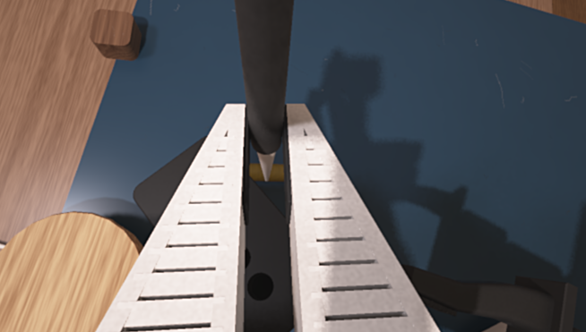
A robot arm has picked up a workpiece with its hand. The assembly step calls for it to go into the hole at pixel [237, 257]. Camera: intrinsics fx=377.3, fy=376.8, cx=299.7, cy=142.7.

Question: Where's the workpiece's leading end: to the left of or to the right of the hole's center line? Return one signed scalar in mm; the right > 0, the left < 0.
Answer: 8
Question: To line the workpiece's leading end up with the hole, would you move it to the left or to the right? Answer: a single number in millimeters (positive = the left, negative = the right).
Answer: 8
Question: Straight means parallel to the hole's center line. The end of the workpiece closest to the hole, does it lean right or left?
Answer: It leans left.
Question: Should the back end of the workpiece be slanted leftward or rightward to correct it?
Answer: It should be slanted leftward.
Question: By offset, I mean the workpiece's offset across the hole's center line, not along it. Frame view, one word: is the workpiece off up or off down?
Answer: up
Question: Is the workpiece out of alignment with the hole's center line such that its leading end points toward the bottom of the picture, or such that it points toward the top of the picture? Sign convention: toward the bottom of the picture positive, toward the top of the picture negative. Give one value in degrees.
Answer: 0
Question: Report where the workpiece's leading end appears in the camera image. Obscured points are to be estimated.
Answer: (266, 179)
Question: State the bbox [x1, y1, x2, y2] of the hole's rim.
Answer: [224, 244, 250, 271]
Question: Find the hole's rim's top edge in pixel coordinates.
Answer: (238, 244)
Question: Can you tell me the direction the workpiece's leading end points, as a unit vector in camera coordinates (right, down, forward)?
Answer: [-0.08, 0.36, 0.93]
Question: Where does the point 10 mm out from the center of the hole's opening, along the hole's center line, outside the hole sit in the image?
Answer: (233, 255)
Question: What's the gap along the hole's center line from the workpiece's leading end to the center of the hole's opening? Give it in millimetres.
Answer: Unclear from nearly end-on: probably 0 to 11 mm. A side view would settle it.
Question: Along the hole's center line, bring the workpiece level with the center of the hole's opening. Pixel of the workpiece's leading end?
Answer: (267, 181)
